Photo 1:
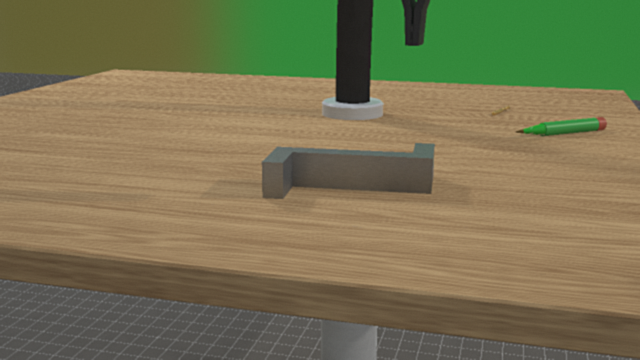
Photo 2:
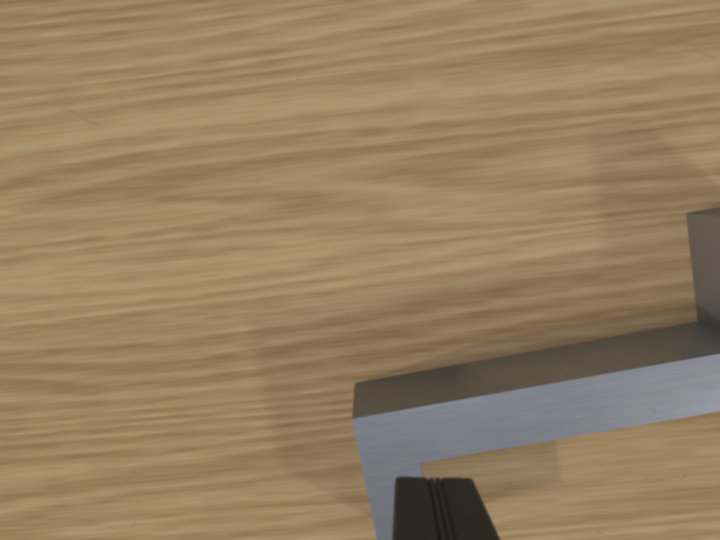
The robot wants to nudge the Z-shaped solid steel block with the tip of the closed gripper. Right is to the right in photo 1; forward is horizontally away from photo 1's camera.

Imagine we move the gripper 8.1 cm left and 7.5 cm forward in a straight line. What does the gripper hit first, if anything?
Nothing
